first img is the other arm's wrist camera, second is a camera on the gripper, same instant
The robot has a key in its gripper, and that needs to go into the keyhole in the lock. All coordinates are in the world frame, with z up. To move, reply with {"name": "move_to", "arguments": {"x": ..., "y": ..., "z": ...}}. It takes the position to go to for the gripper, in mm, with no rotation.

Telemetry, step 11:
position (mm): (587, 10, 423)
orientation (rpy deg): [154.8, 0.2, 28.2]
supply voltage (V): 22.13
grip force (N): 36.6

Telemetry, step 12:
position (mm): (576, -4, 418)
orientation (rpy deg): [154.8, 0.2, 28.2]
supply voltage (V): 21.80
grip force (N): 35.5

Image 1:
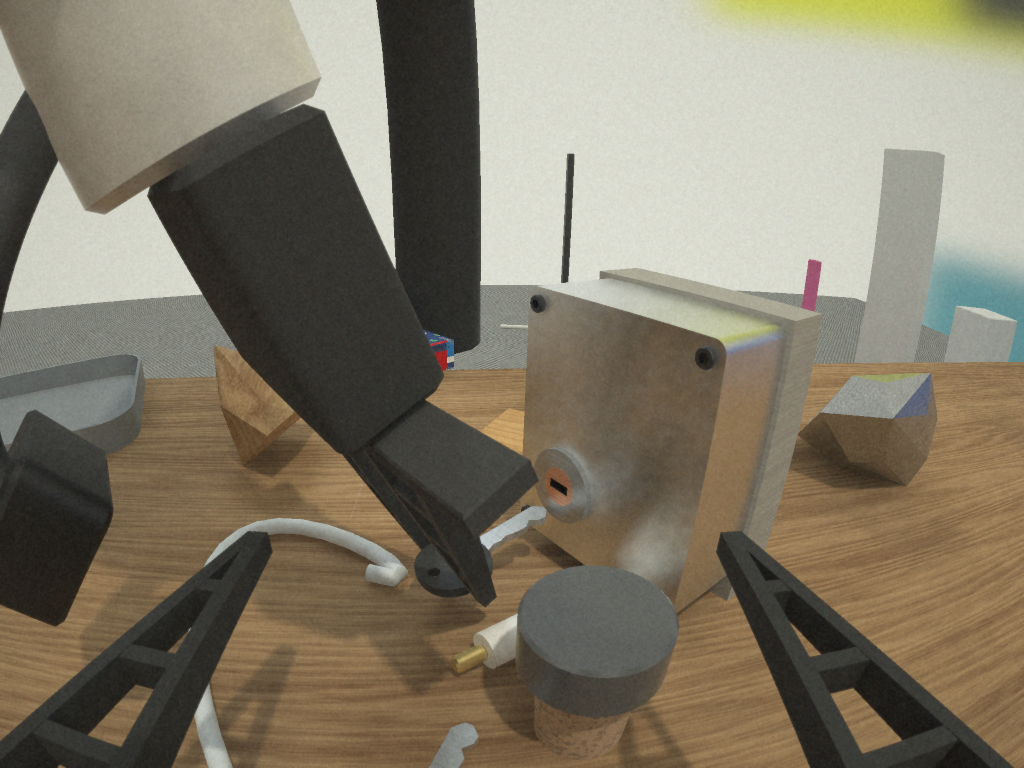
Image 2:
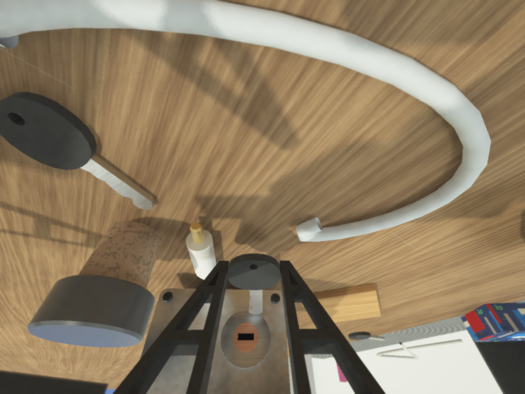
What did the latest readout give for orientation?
[154.8, 0.2, 28.2]
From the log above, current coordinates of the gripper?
(576, -4, 418)
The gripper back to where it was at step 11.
{"name": "move_to", "arguments": {"x": 587, "y": 10, "z": 423}}
